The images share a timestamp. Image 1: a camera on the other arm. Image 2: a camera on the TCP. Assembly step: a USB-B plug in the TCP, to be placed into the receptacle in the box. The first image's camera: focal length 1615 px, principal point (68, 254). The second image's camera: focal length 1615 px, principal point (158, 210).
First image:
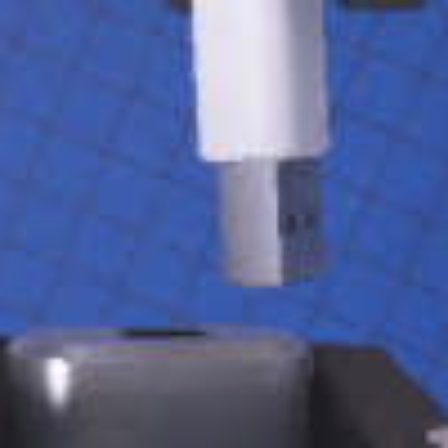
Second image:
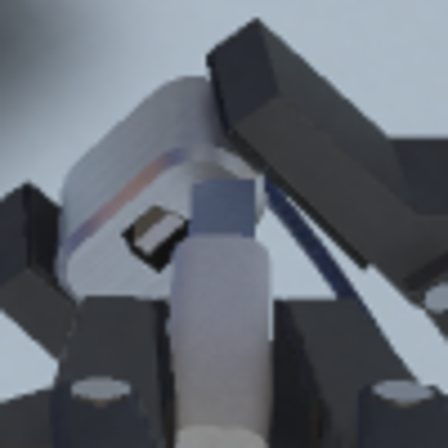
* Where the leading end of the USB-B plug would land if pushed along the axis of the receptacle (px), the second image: (220, 181)
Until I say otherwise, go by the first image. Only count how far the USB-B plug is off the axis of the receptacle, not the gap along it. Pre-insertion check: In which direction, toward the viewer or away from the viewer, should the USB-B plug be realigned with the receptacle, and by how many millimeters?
Toward the viewer, 2.8 mm
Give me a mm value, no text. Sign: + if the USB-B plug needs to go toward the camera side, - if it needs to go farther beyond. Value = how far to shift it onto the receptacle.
2.8
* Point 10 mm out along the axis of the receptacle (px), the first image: (163, 229)
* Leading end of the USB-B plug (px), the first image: (271, 280)
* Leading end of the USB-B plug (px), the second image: (221, 204)
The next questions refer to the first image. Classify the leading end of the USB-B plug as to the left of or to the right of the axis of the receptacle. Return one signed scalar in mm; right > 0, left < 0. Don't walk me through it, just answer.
+10.3
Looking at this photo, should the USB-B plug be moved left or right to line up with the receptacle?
It should be moved left.
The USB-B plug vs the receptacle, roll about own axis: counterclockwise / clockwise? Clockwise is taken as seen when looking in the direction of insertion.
Counterclockwise
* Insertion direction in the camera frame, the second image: [-0.01, -0.57, 0.83]
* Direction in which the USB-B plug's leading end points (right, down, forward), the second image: [0.04, -0.61, 0.79]
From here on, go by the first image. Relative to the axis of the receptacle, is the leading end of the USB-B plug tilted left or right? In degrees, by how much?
Right, 4°
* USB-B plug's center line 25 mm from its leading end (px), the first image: (257, 20)
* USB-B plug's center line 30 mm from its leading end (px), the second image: (218, 385)
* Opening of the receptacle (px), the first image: (162, 333)
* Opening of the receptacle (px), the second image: (159, 236)
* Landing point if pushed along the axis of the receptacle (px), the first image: (270, 332)
